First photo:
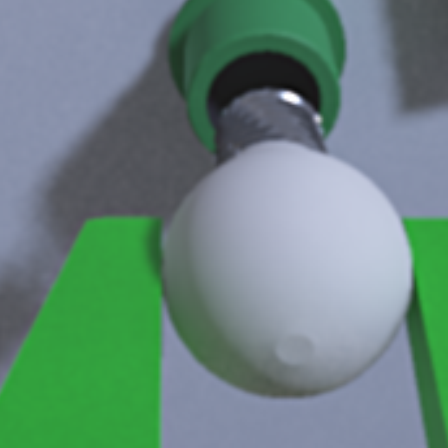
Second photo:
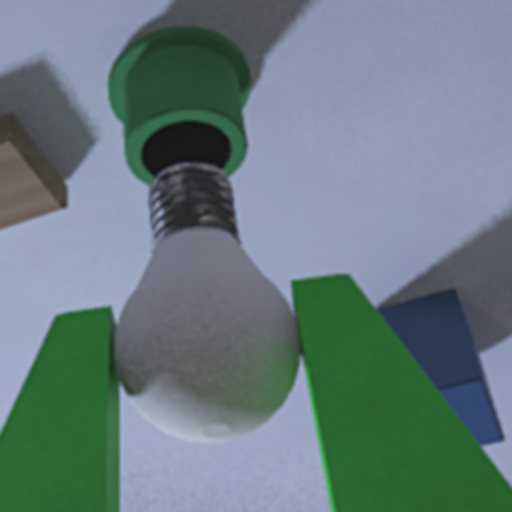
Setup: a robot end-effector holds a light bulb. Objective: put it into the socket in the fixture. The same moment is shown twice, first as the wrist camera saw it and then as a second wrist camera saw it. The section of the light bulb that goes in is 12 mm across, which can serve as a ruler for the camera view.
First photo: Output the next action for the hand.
It's lined up and straight, so push it straight in.
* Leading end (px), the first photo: (267,136)
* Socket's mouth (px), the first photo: (263,103)
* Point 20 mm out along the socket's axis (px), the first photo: (275,194)
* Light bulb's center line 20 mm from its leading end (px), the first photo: (280,237)
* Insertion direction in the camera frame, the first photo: [0.00, -0.51, 0.86]
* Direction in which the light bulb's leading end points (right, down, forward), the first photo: [0.00, -0.51, 0.86]
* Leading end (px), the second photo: (189,190)
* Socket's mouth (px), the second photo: (186,153)
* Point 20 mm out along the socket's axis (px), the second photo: (198,264)
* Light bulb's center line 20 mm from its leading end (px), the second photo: (202,308)
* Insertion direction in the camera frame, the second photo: [-0.04, -0.80, 0.60]
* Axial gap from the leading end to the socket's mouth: 7 mm
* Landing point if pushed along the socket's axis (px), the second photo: (185,151)
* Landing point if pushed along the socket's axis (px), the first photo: (263,105)
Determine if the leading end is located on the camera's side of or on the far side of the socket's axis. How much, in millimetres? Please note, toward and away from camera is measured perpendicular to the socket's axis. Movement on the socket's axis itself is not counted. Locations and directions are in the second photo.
0 mm
